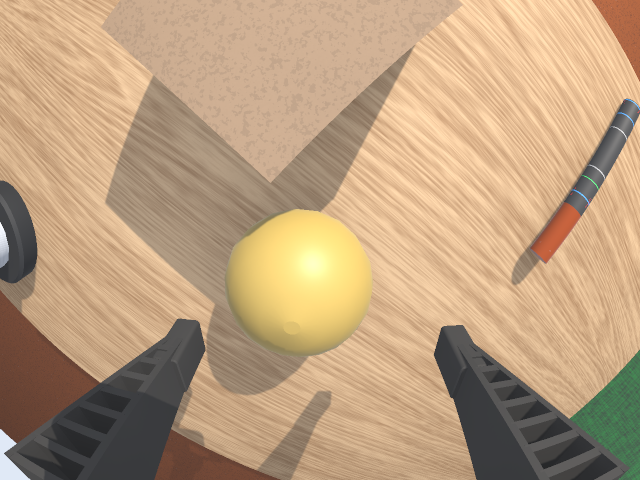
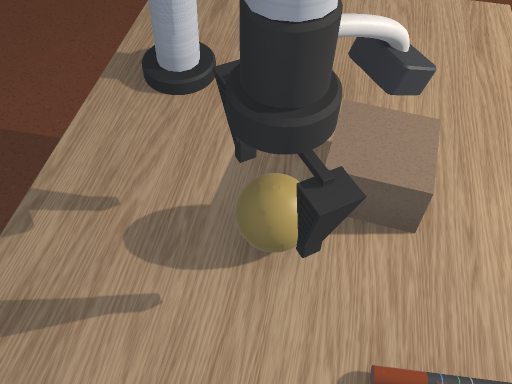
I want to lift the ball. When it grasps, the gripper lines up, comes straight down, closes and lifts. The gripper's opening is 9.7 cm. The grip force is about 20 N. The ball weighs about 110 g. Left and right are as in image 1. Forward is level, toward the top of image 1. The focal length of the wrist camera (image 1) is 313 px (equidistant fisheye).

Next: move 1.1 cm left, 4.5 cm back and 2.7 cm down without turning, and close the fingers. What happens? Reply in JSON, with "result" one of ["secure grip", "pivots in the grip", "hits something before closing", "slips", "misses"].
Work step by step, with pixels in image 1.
Open fingertips: (215, 366) and (387, 373)
Their height above the table: 4.4 cm
Way in: clear.
Between the pads: nothing. They close 1.2 cm to the side of it.
Answer: {"result": "misses"}

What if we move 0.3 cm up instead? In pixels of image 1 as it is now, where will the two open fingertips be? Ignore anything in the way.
(200, 340) and (439, 346)

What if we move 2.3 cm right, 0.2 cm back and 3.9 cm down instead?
(270, 294) and (453, 295)

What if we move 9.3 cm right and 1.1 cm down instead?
(421, 323) and (577, 310)

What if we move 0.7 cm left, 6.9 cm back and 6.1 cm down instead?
(241, 358) and (381, 362)

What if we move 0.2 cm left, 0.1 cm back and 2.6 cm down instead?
(216, 303) and (417, 308)

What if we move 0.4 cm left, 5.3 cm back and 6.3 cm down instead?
(242, 339) and (388, 343)

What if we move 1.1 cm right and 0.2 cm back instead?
(229, 341) and (460, 342)
